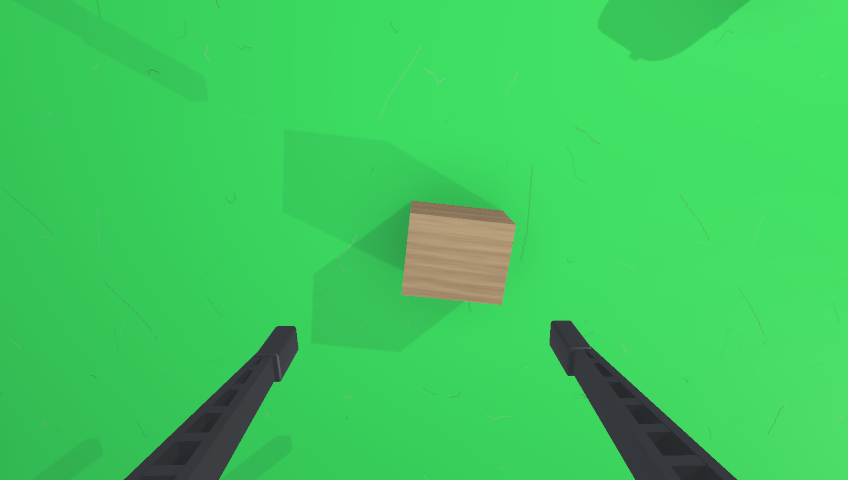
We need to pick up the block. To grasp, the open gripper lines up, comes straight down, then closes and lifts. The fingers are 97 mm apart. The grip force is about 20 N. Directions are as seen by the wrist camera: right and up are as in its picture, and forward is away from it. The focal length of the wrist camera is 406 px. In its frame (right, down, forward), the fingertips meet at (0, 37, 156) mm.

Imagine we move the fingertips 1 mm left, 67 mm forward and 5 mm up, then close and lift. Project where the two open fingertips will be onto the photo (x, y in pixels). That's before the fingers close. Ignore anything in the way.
(334, 299) and (509, 295)

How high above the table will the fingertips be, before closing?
15 mm

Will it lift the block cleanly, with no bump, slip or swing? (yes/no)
no
